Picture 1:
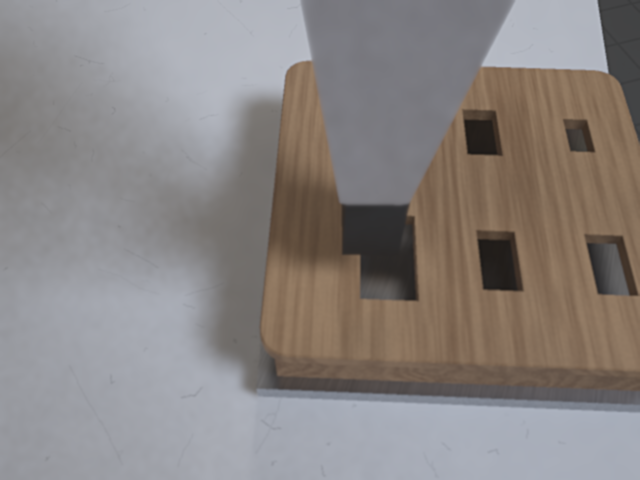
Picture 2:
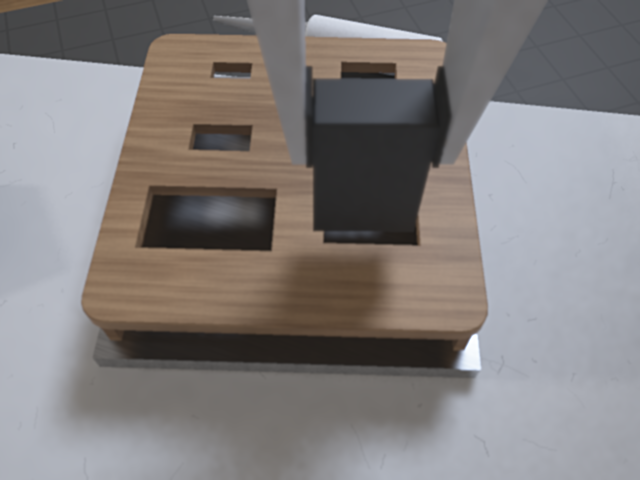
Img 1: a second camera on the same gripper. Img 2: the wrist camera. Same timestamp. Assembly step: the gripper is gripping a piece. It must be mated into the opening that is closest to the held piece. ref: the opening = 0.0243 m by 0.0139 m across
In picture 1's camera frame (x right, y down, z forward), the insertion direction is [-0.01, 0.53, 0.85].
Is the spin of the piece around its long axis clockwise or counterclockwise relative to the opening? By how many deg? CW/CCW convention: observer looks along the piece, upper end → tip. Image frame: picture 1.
2° counterclockwise
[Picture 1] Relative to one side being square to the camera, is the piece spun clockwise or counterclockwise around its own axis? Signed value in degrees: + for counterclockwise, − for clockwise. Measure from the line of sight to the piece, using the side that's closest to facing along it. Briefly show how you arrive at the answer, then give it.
Across its tip, its midline runs from [343, 213] to [392, 214]
Square to the camera, that would run from [344, 210] to [392, 217]
So it's rolled about 8° counterclockwise
=> +8
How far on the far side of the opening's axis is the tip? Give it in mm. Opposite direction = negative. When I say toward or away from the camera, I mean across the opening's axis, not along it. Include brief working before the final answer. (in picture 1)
Picture 1: tip at [368, 213], opening at [388, 255]
Picture 2: tip at [362, 210], opening at [371, 221]
Let g be the gap along the axis, d the offset away from picture 1's camera, and s the offset to the right in picture 1
s ≈ -6.4 mm
In picture 1 it looks 8.5 mm out along the axis: 0.52 g + 0.85 d + 0.04 s = 8.5
In picture 2 it looks -2.4 mm across the axis (right is positive): -1.0 d + 0.03 s = -2.4
Solving: g = 13.2 mm, d = 2.2 mm
=> +2.2
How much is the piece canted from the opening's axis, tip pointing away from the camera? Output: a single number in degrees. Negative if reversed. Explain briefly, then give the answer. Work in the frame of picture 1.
If it were straight, the piece would be seen about 35° from end-on
It's seen about 34° from end-on
Its upper end leans 35 - 34 = 1° closer to the camera, so its tip points farther from the camera
=> +1
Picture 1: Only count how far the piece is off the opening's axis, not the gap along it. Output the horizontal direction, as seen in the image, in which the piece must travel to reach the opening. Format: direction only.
right
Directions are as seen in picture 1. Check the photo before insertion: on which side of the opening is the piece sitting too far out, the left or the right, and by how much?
The left, 6.4 mm
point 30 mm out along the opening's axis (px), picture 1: [403, 181]
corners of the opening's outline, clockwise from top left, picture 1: [360, 213], [414, 215], [419, 301], [359, 298]
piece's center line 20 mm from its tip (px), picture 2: [368, 154]
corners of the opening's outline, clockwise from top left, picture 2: [324, 198], [417, 200], [420, 245], [322, 243]
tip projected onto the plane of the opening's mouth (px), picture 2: [359, 241]
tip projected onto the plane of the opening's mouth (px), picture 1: [364, 243]
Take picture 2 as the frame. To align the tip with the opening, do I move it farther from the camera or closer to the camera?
farther
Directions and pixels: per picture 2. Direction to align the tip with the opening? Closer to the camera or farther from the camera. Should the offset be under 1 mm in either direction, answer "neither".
farther
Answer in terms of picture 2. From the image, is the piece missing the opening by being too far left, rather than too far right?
Yes
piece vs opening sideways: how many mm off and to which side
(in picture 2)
2.5 mm, left
